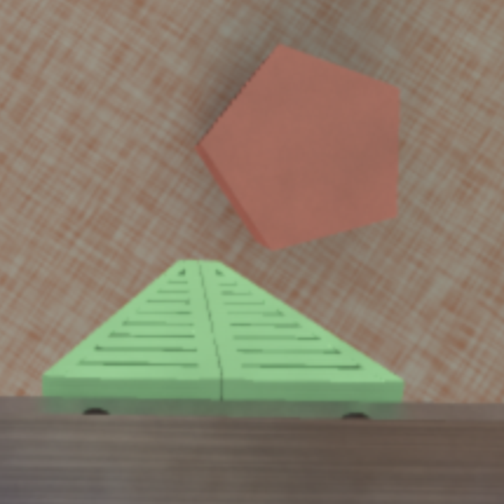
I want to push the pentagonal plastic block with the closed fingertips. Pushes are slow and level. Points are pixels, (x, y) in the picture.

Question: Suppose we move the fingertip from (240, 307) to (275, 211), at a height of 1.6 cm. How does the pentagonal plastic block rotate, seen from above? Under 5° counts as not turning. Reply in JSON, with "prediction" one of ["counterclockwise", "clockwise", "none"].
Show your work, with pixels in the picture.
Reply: In the picture, it goes mostly up.
The center of mass is at (298, 150).
The push's line passes through the center of mass.
Pushing up, through the center of mass, slides it with almost no turn.
Answer: {"prediction": "none"}
